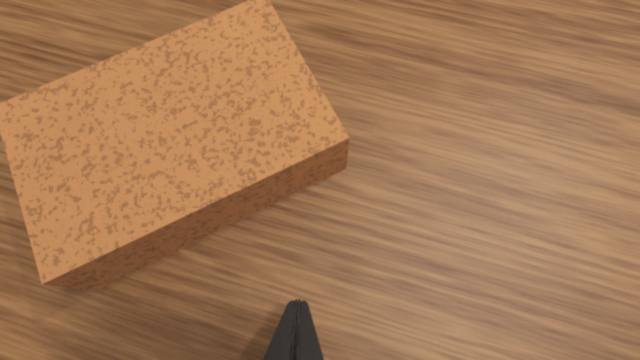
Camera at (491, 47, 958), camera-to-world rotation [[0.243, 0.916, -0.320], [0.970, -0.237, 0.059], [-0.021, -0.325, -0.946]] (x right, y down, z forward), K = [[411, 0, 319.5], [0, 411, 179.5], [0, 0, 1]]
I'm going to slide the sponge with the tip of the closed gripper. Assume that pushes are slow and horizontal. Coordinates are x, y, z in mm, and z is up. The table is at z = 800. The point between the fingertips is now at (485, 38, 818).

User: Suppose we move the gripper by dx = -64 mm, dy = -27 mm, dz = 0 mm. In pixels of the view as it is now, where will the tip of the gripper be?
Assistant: (189, 152)

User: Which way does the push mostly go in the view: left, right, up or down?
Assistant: up

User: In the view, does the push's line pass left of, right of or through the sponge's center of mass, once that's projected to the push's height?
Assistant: Through it

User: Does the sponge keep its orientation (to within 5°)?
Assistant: Yes

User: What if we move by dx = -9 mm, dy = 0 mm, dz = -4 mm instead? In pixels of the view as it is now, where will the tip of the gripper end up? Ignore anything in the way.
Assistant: (293, 281)
